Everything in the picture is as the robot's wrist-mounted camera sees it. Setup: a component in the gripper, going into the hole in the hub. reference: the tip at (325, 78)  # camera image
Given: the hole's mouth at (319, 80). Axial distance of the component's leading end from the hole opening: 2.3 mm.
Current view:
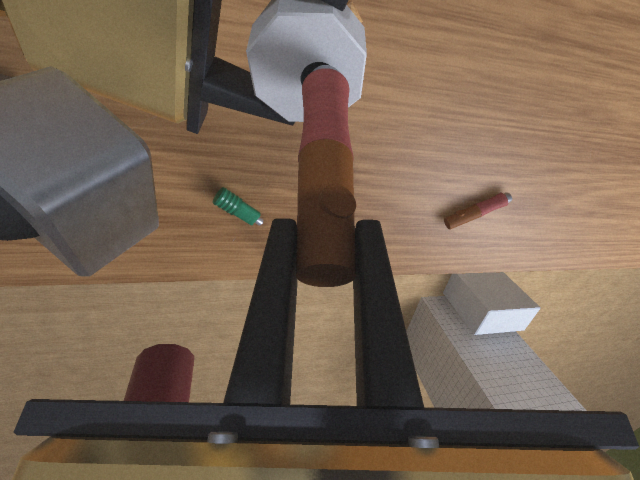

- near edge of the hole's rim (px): (319, 61)
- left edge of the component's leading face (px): (311, 78)
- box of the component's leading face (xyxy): [311, 64, 339, 91]
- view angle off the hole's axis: 33.8°
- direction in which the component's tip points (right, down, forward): [0.00, -0.87, 0.49]
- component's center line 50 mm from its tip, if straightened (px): (323, 179)
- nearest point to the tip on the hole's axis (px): (319, 83)
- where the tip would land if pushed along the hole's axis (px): (325, 75)

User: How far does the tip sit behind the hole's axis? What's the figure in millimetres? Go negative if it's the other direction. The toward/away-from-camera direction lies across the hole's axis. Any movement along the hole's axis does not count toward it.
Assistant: -2.2

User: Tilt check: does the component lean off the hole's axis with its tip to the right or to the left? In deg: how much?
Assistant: left, 0.9°

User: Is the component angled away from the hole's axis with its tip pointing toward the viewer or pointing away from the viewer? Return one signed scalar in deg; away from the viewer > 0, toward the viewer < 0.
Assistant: 0.0

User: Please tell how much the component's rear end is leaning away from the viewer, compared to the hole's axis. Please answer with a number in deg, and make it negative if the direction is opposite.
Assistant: 0.0
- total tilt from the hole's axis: 0.9°
